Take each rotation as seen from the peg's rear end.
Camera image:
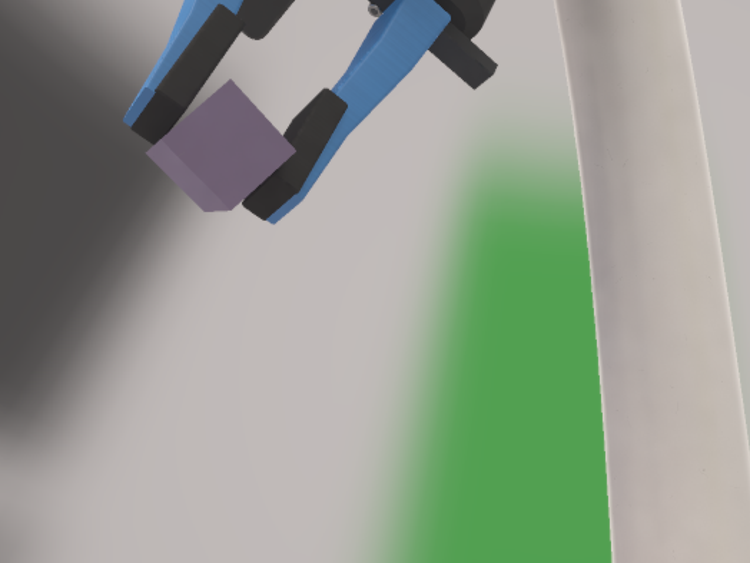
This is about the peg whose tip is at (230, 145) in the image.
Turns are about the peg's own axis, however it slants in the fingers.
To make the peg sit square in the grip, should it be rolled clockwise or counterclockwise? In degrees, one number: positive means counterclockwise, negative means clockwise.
-12
